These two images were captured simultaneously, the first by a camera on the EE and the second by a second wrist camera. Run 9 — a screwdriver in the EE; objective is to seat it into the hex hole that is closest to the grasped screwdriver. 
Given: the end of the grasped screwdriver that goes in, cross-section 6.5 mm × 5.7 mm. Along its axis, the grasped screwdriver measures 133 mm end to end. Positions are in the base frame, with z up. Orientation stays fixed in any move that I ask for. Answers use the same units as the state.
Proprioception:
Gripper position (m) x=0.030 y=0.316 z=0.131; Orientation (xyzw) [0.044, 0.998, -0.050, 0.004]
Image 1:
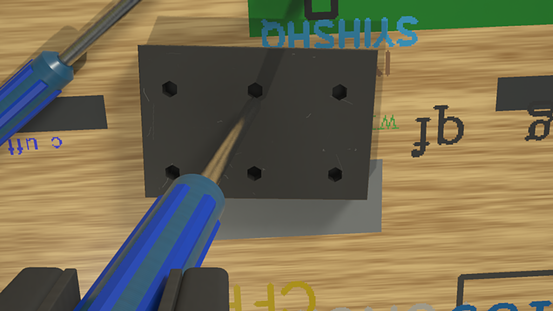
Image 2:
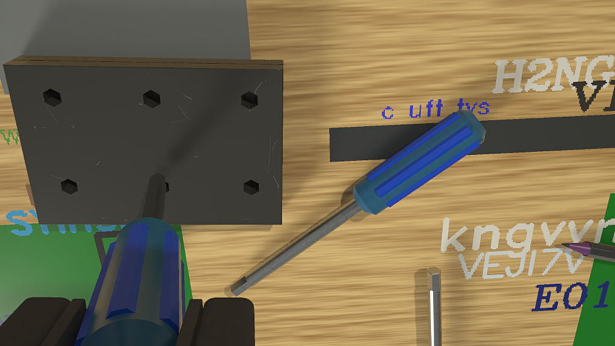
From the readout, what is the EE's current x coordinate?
0.030
